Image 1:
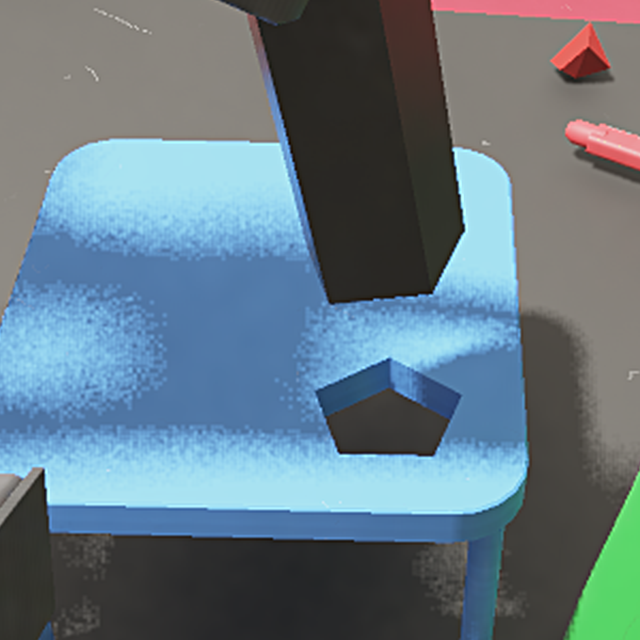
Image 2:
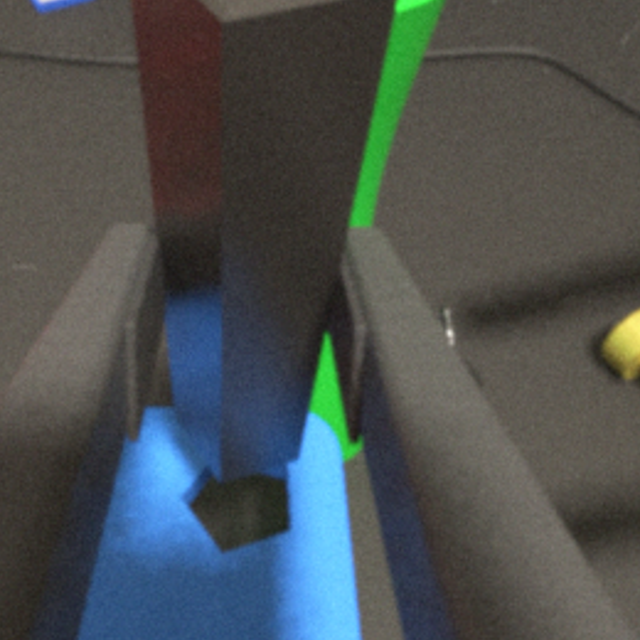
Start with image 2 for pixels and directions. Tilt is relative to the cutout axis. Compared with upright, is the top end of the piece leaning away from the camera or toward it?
toward
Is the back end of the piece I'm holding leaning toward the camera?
Yes.
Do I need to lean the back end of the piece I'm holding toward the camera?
No.
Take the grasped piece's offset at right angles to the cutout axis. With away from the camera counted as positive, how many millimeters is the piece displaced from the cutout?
-0.7 mm
